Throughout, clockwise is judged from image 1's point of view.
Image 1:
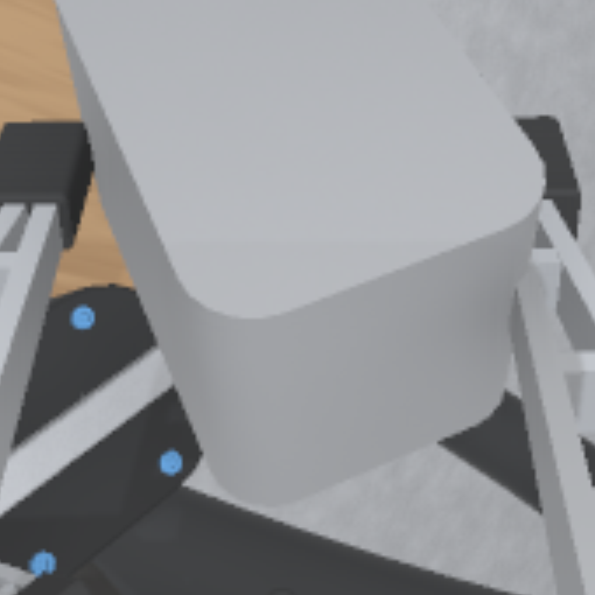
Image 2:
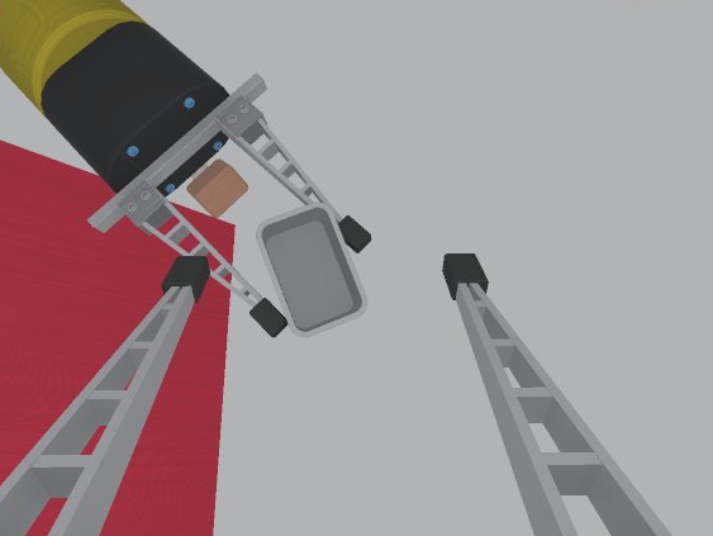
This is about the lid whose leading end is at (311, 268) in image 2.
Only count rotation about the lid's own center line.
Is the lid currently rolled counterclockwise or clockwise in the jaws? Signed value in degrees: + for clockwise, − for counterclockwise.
-24
